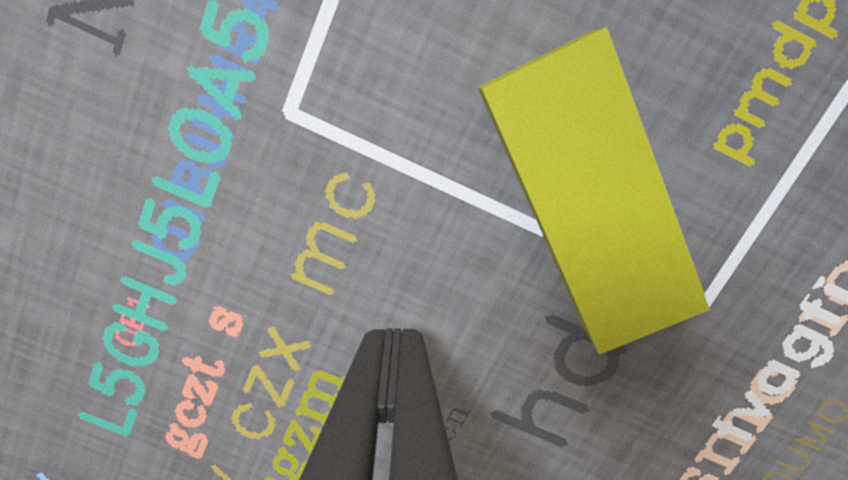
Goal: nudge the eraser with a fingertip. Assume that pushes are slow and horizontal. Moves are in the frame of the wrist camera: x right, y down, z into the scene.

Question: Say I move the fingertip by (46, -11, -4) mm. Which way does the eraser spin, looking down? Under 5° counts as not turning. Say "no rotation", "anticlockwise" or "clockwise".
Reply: anticlockwise
